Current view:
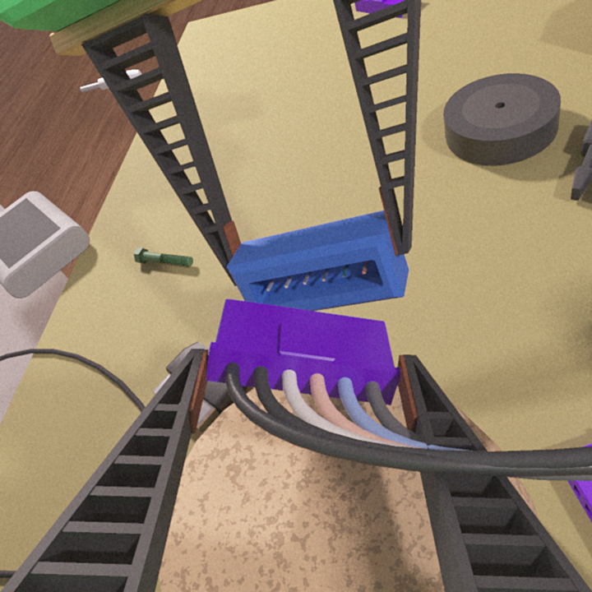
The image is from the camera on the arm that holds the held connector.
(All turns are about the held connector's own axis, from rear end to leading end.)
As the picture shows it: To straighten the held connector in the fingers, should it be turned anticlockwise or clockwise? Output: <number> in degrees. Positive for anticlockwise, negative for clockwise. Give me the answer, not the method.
8
